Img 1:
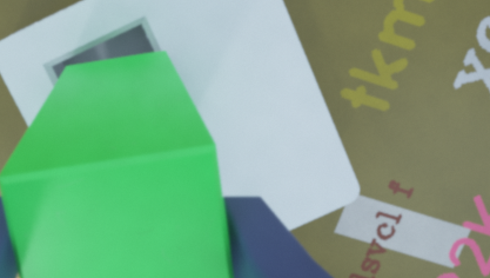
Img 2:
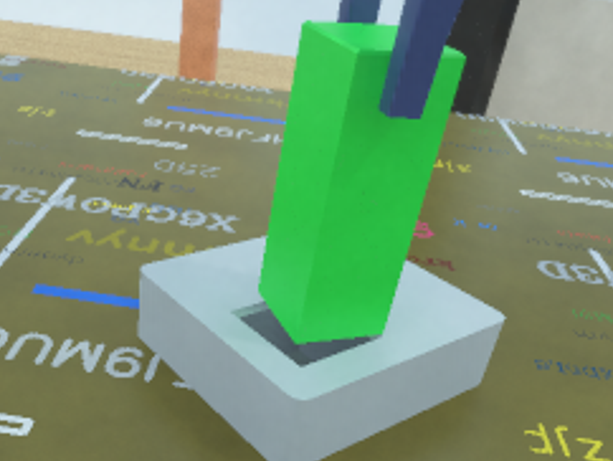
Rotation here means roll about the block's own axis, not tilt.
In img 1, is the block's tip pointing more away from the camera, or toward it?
Away
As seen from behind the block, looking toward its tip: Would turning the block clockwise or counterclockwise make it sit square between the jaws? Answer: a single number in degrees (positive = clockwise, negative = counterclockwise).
9
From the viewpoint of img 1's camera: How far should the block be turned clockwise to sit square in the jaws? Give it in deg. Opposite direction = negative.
9
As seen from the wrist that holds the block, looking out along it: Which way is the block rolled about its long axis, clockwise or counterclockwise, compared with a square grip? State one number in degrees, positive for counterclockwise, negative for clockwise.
9
